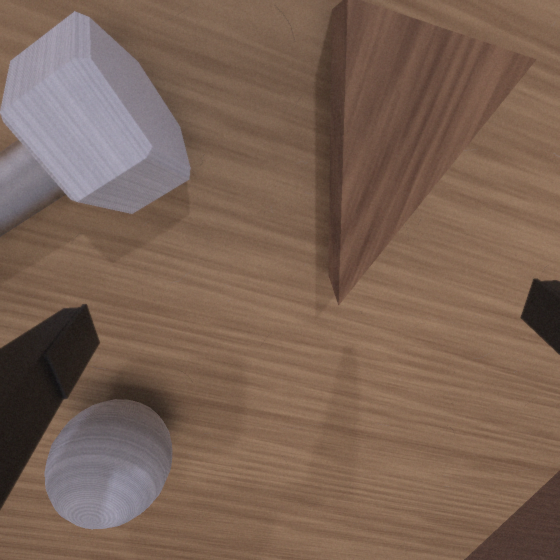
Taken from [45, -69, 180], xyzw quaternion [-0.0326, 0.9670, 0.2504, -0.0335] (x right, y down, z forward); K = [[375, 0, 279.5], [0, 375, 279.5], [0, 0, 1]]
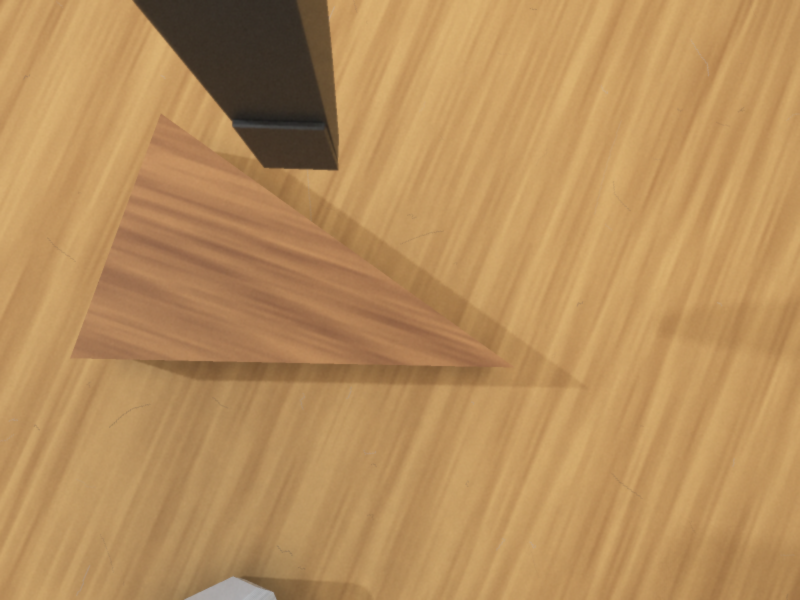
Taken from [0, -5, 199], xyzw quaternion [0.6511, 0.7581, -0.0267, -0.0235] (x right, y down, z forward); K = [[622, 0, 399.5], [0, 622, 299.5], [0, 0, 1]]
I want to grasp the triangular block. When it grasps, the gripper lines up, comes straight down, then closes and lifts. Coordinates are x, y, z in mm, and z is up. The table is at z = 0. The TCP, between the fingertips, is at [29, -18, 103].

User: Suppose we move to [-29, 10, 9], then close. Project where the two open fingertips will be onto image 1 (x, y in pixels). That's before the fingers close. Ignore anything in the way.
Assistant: [290, 264] and [496, 253]

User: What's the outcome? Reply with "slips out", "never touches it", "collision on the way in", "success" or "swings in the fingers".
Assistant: success
